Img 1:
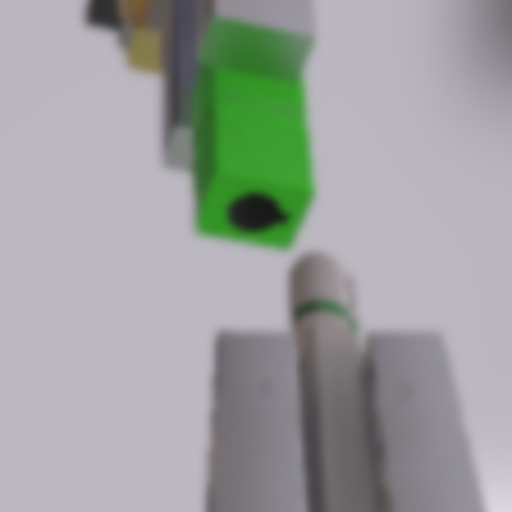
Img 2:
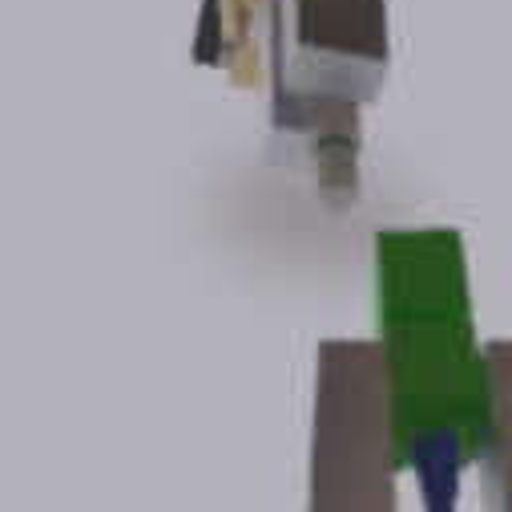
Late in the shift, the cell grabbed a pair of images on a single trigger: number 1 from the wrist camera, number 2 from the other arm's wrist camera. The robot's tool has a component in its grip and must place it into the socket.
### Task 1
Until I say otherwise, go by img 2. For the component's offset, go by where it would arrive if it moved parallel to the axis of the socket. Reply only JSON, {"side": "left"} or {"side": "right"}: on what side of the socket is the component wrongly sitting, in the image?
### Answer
{"side": "left"}
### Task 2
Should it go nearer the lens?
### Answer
Yes
